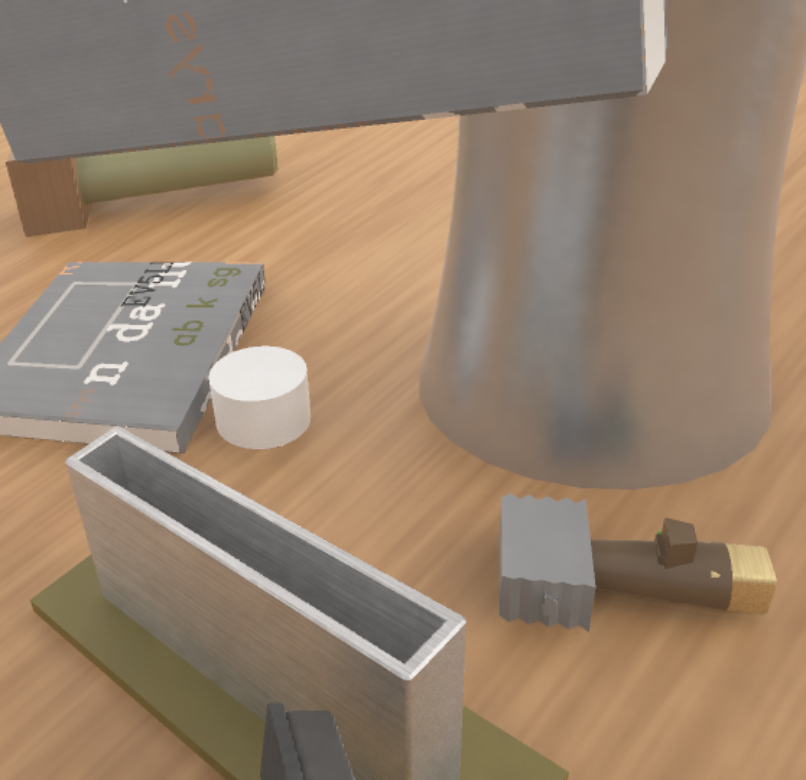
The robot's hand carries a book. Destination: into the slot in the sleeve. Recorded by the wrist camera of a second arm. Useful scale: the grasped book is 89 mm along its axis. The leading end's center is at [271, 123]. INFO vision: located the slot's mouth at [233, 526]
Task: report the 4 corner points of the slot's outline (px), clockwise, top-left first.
[78, 458], [115, 433], [446, 618], [404, 662]

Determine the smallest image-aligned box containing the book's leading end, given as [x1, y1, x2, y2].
[24, 60, 660, 163]

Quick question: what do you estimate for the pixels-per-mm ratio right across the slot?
6.2

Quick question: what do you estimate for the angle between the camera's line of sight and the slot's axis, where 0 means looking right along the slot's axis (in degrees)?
46.8°

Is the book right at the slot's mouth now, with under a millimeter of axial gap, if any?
no

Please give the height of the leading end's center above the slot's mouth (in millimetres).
70.2 mm

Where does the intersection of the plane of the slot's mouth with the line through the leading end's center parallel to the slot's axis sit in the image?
[315, 584]

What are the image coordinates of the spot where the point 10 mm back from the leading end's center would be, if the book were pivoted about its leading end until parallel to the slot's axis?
[262, 25]

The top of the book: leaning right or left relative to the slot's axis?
left

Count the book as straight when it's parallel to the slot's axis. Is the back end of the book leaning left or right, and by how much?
Left, 8.6°

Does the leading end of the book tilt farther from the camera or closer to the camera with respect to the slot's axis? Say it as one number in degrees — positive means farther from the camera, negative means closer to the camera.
-1.5

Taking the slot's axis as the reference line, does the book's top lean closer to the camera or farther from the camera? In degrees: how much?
farther, 1.5°

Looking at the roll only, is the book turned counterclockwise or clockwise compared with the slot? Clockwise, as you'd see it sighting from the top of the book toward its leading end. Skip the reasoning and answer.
counterclockwise

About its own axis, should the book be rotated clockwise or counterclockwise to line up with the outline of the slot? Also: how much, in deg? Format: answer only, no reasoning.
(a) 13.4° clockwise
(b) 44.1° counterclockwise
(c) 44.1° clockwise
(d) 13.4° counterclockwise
a

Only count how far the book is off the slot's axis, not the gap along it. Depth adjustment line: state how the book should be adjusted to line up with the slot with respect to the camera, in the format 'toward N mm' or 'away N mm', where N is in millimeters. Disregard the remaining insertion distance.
away 14.1 mm

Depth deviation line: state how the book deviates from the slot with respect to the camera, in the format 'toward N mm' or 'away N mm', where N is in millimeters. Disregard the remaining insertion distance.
toward 14.1 mm
